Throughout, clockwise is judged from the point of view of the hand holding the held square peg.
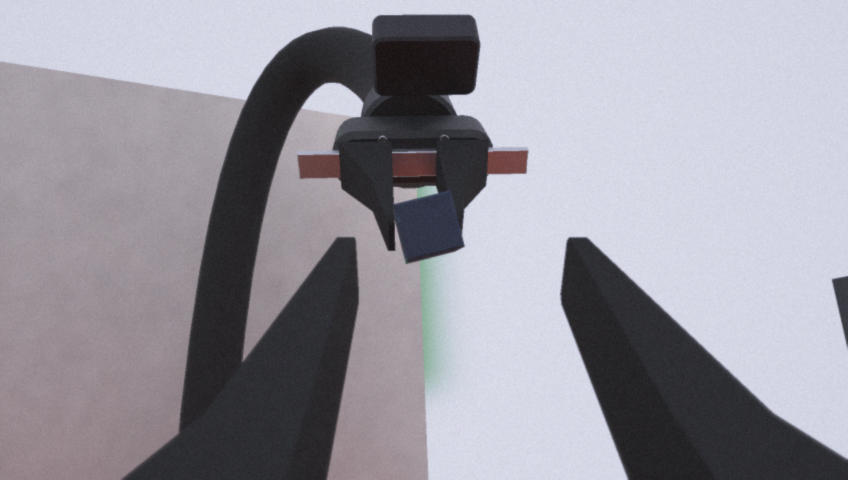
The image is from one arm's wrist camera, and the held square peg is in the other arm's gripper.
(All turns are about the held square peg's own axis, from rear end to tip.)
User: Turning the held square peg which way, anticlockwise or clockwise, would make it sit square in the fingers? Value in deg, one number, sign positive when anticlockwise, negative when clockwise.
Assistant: 12

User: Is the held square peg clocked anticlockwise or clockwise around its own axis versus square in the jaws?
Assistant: Clockwise
